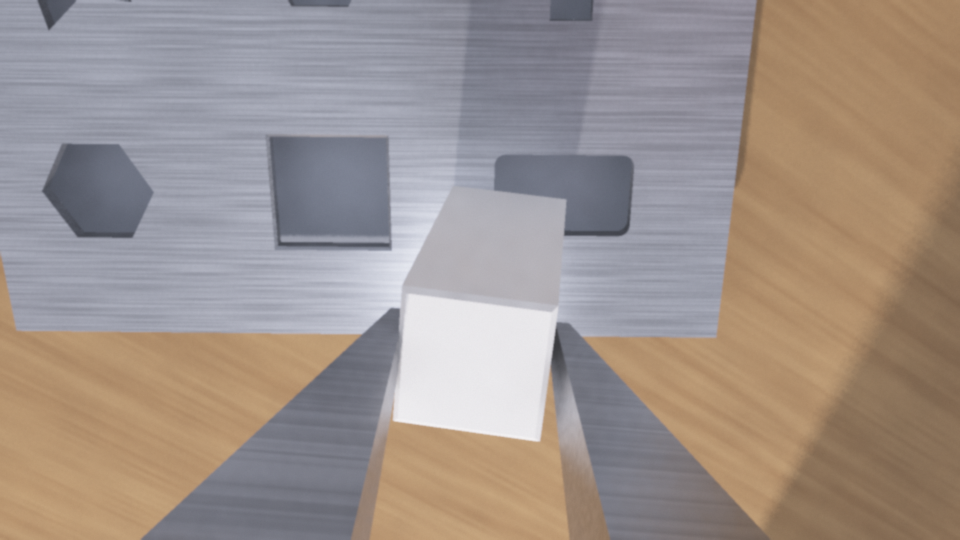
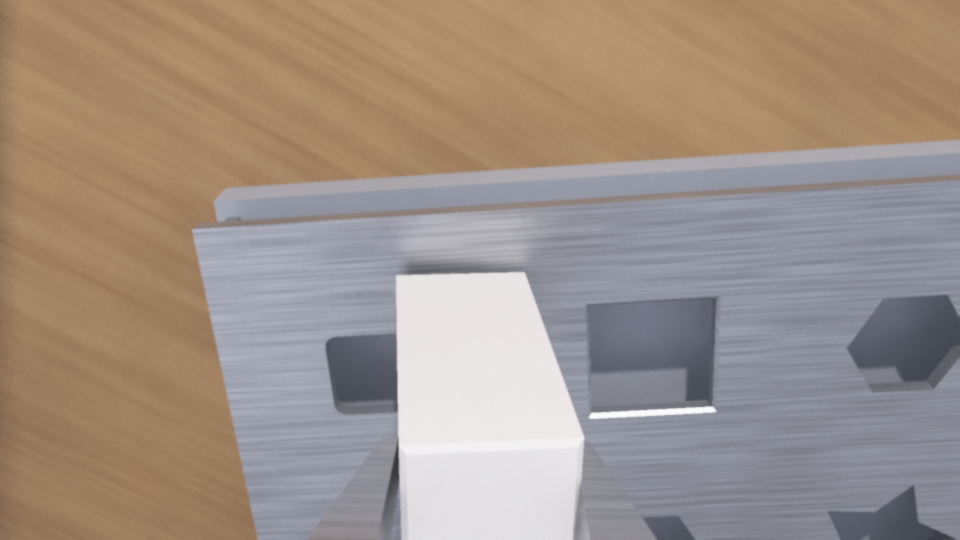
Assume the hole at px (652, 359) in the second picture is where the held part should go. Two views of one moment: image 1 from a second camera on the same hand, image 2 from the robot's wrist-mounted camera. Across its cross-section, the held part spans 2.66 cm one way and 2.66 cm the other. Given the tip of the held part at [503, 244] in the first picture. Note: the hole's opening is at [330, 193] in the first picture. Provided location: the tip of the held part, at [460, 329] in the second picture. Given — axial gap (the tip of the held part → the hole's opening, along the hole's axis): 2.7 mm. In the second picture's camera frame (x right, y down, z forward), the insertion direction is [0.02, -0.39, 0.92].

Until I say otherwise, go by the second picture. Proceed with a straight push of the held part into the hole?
No. Swing the held part's tail end 6° left, pivoting on its tip. Turn it 5° counterclockwise, as seen from its tail end. Shift the held part 0.0402 m right and 0.0149 m farther from the camera. Then slide it straight in.
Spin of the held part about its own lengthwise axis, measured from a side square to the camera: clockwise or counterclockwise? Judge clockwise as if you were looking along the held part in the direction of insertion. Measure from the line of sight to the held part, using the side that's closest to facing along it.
Clockwise
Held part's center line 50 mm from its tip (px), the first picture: [480, 334]
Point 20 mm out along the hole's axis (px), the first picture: [315, 220]
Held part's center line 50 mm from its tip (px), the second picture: [482, 467]
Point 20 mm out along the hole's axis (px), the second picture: [669, 407]
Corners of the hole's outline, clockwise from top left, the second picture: [589, 307], [717, 299], [713, 409], [592, 415]
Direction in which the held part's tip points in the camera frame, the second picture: [-0.09, -0.39, 0.92]
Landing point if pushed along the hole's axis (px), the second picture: [460, 323]
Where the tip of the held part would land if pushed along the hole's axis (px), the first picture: [503, 240]
